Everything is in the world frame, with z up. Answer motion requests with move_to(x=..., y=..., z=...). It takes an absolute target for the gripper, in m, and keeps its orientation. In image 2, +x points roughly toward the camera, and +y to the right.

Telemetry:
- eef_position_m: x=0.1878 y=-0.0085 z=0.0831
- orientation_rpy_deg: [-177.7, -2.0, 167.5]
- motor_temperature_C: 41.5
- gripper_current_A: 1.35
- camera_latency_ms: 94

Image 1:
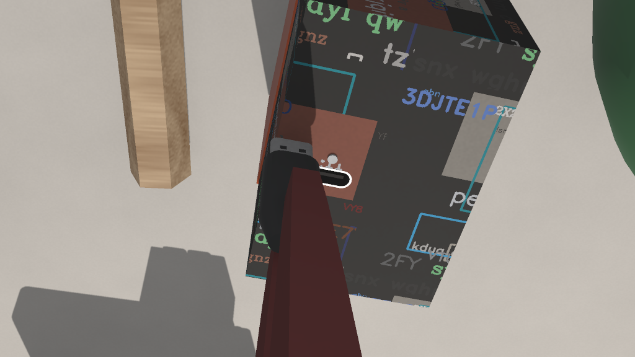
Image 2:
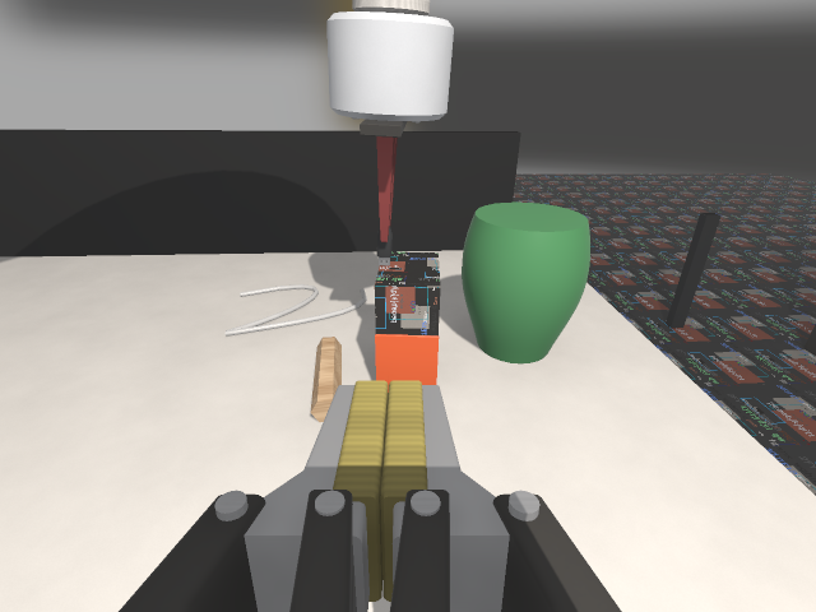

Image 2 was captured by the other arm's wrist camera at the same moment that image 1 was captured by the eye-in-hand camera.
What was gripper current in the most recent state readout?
1.35 A
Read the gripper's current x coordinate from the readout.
0.1878
